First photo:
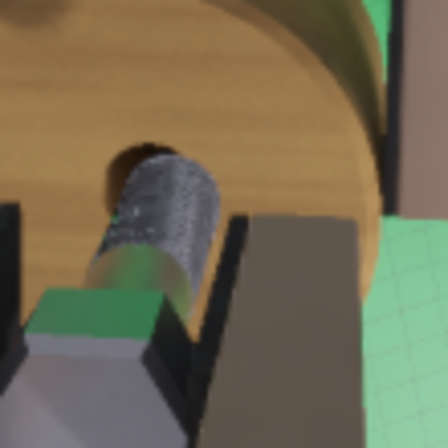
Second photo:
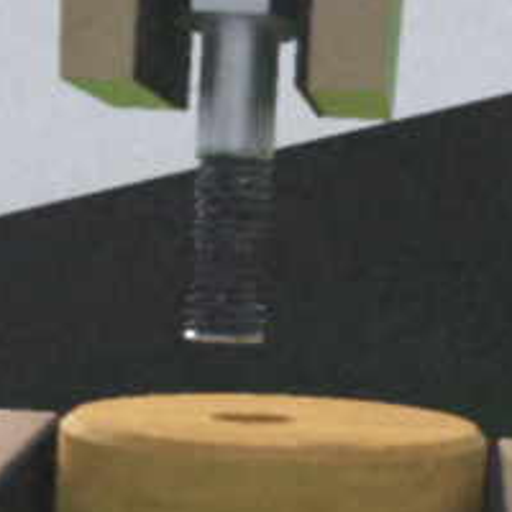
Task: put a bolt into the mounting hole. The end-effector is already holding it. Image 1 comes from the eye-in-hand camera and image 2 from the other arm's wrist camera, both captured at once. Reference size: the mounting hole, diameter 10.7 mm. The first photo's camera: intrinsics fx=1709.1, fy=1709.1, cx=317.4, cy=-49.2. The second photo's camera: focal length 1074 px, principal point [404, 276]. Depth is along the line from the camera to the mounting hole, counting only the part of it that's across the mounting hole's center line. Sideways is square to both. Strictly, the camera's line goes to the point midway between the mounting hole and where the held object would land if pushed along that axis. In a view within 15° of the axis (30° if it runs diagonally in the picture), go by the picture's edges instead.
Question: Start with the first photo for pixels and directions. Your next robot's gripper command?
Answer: Shift the bolt 2 mm left and 4 mm away from the camera. Then slide it straight in.
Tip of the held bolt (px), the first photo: [173, 199]
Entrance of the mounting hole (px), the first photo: [151, 191]
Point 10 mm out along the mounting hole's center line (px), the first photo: [136, 227]
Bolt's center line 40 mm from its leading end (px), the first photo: [103, 390]
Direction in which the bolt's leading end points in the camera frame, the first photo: [0.05, -0.22, 0.97]
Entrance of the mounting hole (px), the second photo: [253, 418]
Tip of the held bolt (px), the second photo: [224, 340]
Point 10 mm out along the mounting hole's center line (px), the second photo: [257, 339]
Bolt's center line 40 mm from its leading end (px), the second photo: [242, 18]
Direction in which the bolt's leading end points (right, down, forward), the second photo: [-0.05, 1.00, -0.01]
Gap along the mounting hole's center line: 10 mm
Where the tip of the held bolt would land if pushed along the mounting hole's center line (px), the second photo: [219, 419]
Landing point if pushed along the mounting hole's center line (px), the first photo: [185, 165]
